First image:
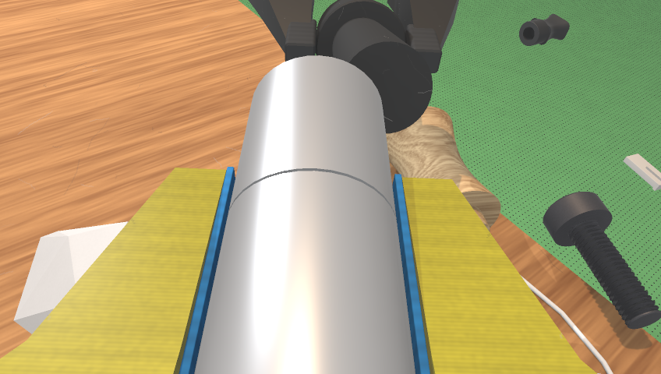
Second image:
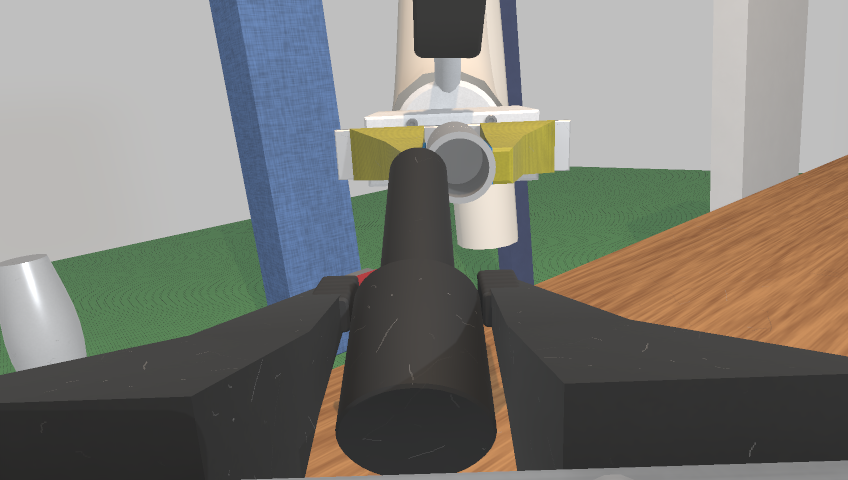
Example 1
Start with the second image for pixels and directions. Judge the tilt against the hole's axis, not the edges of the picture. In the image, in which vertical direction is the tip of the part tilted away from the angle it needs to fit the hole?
Up
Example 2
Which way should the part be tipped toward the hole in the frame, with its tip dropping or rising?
dropping
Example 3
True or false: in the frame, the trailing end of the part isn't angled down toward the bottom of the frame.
False
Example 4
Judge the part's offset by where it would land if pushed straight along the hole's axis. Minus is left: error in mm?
-12.2 mm
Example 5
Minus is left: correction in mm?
12.2 mm
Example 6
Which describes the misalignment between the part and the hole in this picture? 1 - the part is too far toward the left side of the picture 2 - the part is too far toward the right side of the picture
1
